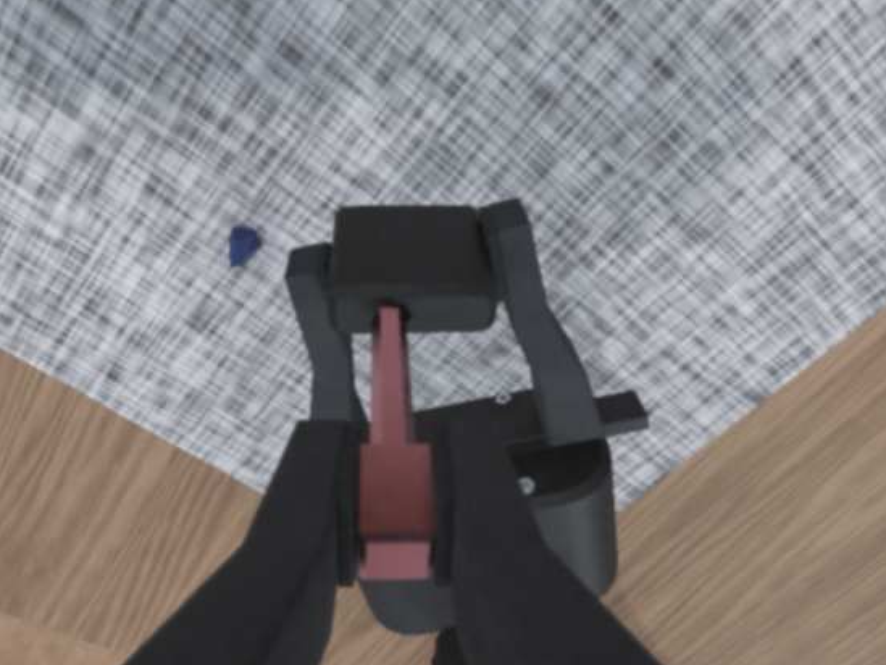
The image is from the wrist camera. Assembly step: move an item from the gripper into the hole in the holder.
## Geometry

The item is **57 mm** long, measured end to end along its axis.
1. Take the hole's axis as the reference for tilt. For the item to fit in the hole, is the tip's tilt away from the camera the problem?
Yes

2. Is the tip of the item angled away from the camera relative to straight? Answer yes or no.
yes

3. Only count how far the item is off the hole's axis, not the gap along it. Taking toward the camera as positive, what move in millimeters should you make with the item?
-1.5 mm

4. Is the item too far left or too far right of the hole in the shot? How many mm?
Left, 1.4 mm
